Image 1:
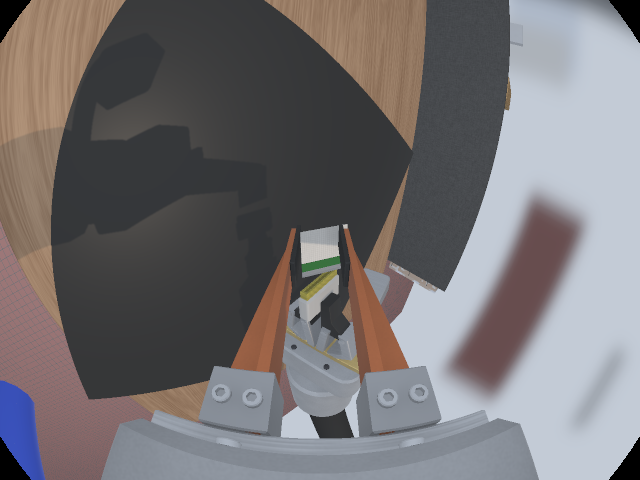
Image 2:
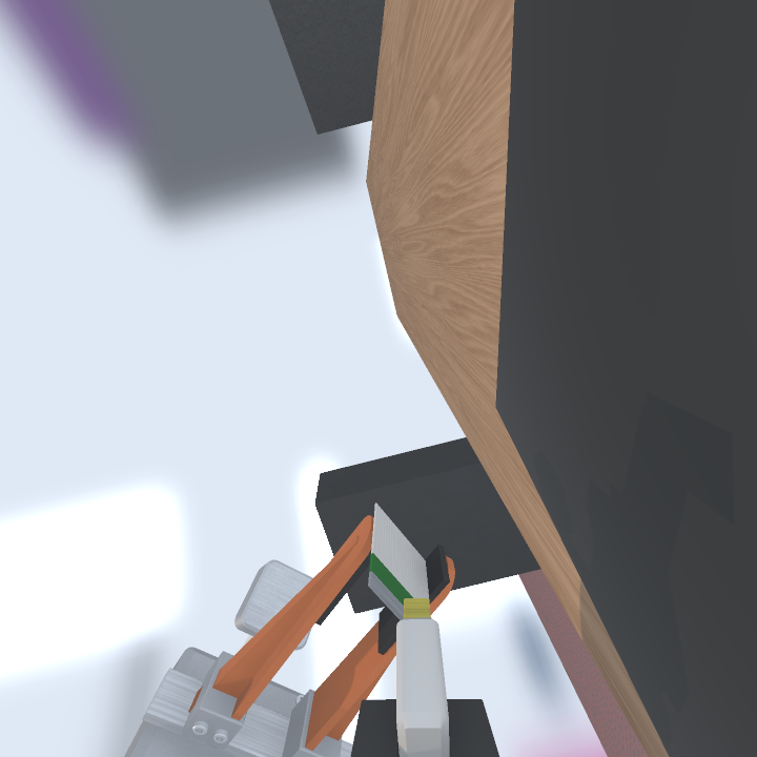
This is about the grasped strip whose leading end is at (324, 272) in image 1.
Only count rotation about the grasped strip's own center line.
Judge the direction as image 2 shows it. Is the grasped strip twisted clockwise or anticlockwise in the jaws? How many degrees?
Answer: Clockwise, 22 degrees
